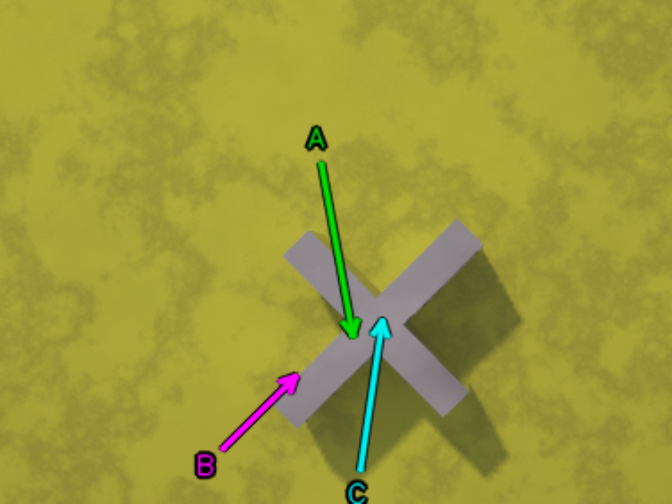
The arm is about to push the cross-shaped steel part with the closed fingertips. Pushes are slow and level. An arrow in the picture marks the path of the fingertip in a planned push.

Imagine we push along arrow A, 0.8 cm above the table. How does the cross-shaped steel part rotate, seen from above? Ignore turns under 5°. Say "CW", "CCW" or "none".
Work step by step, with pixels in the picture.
The push goes from (321, 163) to (352, 335).
In the picture, it goes mostly down.
The center of mass is at (381, 322).
The push's line passes left of the center of mass.
Pushing down, left of the center of mass, turns it counterclockwise.
Answer: CCW
